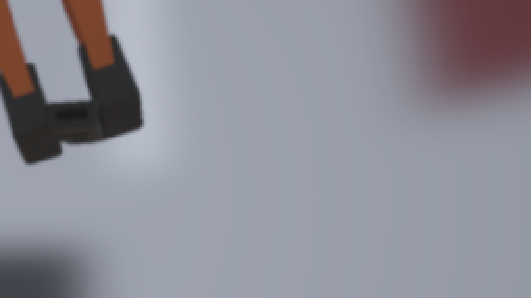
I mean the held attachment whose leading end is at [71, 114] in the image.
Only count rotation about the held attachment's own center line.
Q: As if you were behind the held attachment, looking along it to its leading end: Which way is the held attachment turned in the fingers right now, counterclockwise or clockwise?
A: Counterclockwise
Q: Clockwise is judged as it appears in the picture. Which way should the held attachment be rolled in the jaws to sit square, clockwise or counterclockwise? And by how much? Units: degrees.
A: Counterclockwise, 15°
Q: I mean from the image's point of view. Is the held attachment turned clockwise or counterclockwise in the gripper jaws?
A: Clockwise
